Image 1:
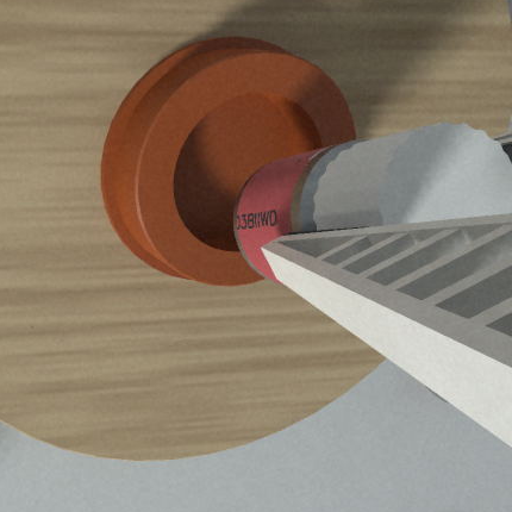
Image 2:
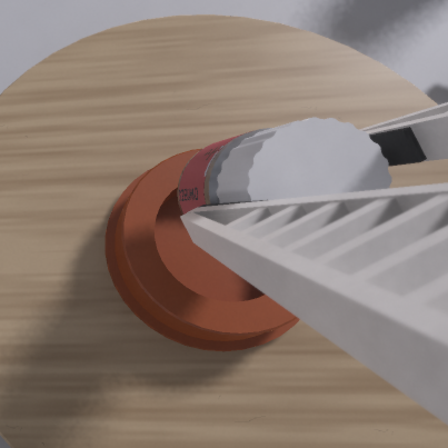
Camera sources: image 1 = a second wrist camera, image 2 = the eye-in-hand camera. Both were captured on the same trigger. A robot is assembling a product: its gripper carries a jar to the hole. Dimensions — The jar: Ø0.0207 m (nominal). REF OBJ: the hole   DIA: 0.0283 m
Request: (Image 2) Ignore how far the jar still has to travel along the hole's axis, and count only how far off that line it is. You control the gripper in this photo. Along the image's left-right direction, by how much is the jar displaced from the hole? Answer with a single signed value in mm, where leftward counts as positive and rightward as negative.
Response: +1.4 mm

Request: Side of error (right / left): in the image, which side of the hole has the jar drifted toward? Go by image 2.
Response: Left

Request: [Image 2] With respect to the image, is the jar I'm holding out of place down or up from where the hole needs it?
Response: up

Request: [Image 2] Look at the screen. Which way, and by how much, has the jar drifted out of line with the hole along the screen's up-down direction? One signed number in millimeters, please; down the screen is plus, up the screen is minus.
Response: -6.2 mm

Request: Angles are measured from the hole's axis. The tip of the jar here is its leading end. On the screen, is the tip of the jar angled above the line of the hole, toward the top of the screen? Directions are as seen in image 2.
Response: Yes

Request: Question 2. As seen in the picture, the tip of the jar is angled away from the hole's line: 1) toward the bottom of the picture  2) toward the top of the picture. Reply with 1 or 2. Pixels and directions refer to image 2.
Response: 2

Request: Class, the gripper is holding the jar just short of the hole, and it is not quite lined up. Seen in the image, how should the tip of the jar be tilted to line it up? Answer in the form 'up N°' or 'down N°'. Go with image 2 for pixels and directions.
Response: down 19°
